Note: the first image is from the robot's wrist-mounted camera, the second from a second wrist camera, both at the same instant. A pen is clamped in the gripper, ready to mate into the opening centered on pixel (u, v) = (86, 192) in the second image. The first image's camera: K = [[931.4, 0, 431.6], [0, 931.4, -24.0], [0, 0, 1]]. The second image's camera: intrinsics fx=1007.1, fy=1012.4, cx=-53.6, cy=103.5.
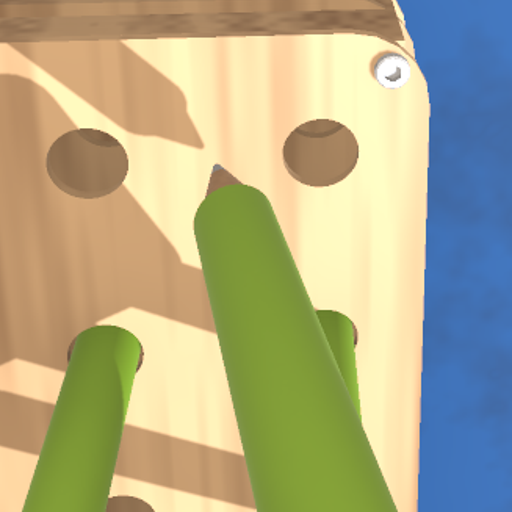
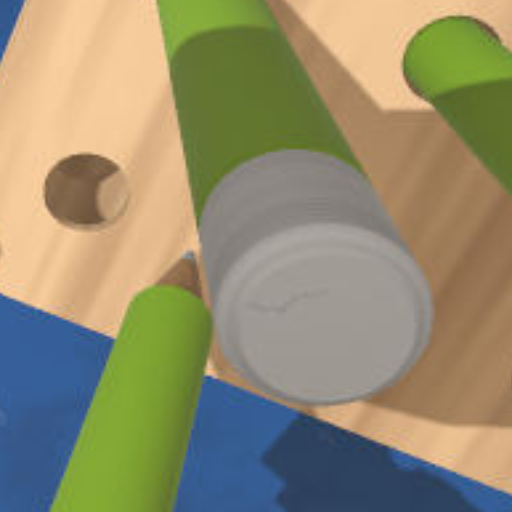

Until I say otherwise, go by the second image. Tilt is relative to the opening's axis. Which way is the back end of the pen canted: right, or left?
It's canted left.
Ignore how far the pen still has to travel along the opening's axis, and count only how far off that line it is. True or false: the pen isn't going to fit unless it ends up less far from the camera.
True
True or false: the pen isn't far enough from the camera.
False
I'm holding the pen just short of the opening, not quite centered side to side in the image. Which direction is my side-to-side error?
Rightward.
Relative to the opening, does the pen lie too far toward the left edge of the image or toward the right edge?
It lies too far toward the right edge.
